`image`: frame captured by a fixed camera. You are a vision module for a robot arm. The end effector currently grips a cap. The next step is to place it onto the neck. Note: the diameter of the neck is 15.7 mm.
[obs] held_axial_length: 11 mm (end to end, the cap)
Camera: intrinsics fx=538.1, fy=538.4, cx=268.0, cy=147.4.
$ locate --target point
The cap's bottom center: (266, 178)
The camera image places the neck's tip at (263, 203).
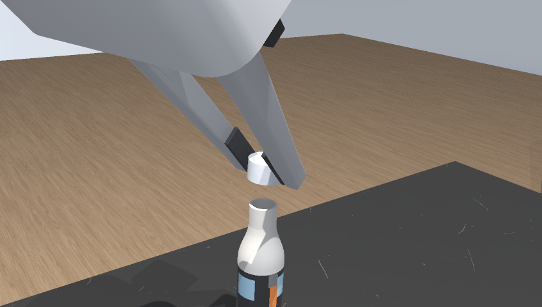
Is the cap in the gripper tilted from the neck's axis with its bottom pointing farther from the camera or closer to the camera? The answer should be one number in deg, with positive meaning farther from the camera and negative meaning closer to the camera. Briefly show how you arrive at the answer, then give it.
Bottom at (266, 178)
10 mm back along its center line: (267, 161)
If it were straight, that would be at (267, 161)
The difference has a component of 0.1 px farther from the camera
At about 0.7 px/mm, that's 0.1 / 0.7 = 0.1 mm
Its top leans asin(0.1 / 10) = 1° that way, so its bottom points closer to the camera
Final answer: -1

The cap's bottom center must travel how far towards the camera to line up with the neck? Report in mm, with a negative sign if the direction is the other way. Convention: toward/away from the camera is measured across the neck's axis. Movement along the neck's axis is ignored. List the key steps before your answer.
Bottom at (266, 178), neck at (263, 203)
Gap along the axis ≈ 16.3 mm
Pushed straight on, it lands at (265, 205)
Its miss has a component of 1.3 px closer to the camera
Scale that way ≈ 0.81 px/mm
Offset = 1.3 / 0.81 = 1.6 mm
Final answer: -1.6

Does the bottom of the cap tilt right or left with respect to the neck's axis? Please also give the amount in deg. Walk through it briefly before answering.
Bottom at (266, 178)
10 mm back along its center line: (267, 161)
If it were straight, that would be at (267, 161)
The difference has a component of 0.7 px right
At about 1.86 px/mm, that's 0.7 / 1.86 = 0.4 mm
Its top leans asin(0.4 / 10) = 2° that way, so its bottom points left
Final answer: 2 deg left

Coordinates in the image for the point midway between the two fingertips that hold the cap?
(269, 170)

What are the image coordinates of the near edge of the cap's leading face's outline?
(266, 186)

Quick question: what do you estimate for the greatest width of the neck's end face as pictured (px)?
28

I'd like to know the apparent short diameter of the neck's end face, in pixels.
13

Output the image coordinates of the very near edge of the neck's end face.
(263, 210)

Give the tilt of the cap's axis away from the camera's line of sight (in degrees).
67

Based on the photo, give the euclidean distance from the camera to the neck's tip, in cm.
30.1 cm
